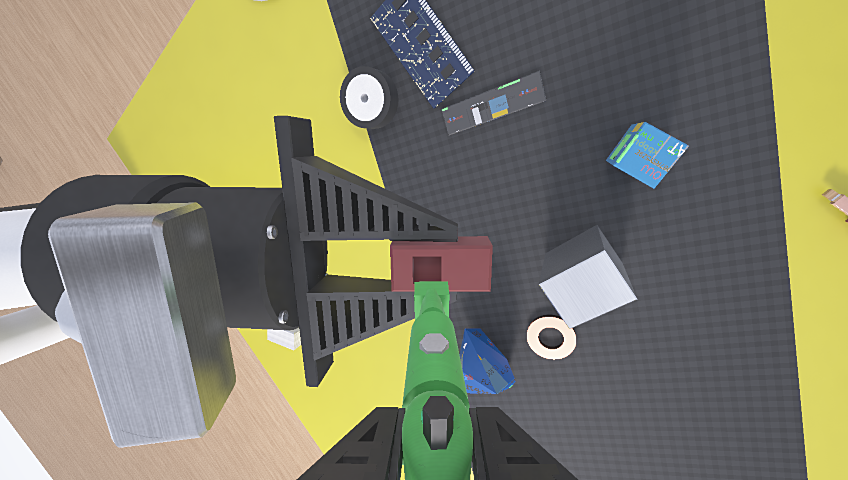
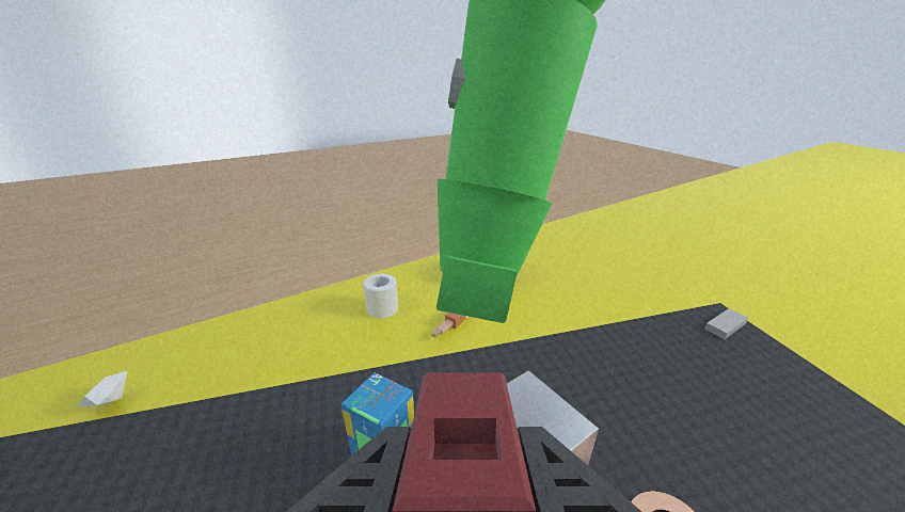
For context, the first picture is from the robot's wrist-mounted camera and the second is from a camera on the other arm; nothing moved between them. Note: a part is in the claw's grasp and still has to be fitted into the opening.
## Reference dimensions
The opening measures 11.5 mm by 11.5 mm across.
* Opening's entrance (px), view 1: (427, 270)
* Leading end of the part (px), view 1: (431, 294)
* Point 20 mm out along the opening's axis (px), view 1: (425, 289)
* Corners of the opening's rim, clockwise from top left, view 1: (412, 256), (441, 256), (441, 283), (412, 283)
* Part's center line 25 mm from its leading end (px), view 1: (433, 346)
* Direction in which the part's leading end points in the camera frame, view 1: [-0.03, -0.47, 0.88]
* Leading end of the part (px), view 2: (469, 308)
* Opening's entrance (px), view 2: (465, 437)
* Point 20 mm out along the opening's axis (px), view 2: (465, 325)
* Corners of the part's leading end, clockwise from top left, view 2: (441, 295), (497, 306), (503, 323), (437, 310)
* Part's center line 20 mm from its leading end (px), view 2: (495, 188)
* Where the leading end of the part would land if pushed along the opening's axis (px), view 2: (469, 430)
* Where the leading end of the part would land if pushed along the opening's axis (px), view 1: (432, 272)

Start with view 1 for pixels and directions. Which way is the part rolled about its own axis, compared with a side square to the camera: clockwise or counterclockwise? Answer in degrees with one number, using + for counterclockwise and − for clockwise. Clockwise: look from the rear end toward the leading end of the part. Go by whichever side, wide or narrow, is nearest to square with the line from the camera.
-2

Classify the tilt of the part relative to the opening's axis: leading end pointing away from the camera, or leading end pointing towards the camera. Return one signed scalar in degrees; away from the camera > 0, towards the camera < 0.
-12

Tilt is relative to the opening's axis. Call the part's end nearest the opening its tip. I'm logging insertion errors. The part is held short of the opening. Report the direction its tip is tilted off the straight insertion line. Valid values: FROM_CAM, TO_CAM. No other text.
TO_CAM

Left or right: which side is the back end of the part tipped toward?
Right

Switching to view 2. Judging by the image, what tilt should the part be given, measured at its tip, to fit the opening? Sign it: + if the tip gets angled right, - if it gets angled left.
12°

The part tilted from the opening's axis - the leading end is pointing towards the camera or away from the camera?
Towards
